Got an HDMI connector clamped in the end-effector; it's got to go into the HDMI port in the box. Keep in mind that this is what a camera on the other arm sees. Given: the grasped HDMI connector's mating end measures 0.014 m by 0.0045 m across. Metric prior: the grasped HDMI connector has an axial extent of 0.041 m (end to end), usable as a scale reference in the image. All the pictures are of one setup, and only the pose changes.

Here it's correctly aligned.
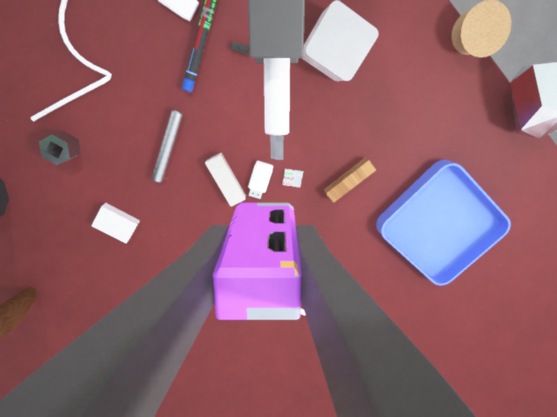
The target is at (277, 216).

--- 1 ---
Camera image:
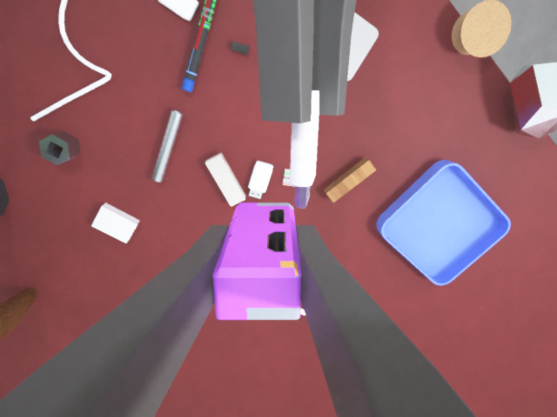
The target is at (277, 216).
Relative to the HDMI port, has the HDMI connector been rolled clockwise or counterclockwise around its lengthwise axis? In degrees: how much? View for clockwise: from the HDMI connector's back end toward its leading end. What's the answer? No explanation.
Clockwise, 11°
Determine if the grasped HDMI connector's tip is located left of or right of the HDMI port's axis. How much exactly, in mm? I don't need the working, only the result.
Right, 9.6 mm
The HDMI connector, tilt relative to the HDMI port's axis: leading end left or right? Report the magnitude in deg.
Left, 1°
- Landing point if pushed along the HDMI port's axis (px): (301, 214)

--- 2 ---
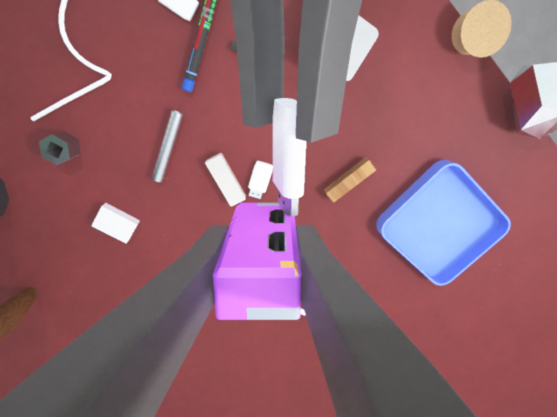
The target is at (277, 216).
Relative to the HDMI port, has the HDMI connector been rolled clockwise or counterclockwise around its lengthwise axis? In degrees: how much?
Counterclockwise, 16°
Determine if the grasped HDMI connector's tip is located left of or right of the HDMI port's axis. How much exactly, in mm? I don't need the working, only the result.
Right, 3.8 mm
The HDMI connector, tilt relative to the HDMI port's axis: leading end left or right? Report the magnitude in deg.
Left, 1°
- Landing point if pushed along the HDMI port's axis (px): (286, 211)

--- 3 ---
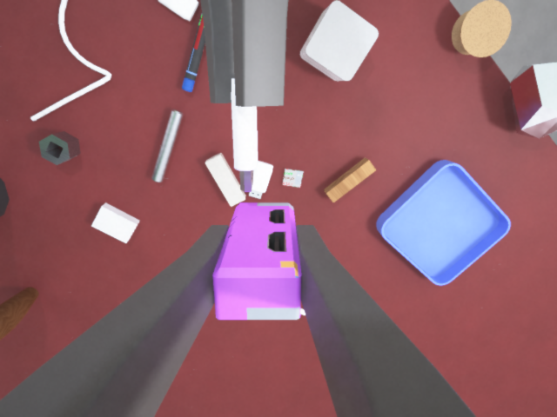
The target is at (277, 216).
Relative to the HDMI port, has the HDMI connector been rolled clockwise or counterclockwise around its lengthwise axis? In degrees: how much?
0°
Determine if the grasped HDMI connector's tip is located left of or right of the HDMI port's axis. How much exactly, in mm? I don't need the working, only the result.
Left, 11.7 mm
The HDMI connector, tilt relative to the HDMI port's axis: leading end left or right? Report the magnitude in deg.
0°
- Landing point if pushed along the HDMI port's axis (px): (247, 208)

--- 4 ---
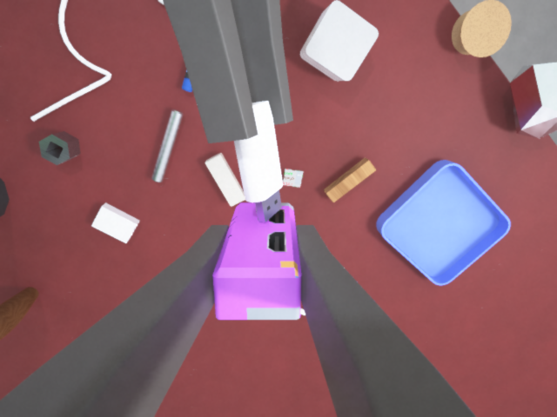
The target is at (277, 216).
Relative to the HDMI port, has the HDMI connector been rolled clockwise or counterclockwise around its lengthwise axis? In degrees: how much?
Clockwise, 27°
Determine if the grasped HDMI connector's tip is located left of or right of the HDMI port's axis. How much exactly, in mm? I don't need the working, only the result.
Left, 3.2 mm
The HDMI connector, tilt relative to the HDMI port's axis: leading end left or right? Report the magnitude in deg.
Right, 9°
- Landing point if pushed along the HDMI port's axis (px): (268, 217)

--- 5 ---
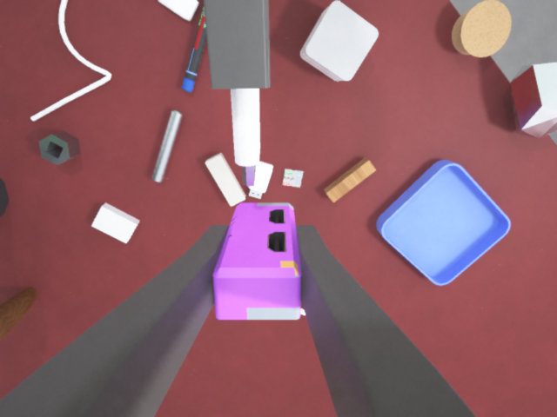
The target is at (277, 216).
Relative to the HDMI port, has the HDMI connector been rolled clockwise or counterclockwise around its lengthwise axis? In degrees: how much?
Counterclockwise, 1°
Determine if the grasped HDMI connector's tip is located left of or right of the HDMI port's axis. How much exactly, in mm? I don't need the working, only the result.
Left, 10.4 mm
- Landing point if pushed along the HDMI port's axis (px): (250, 216)
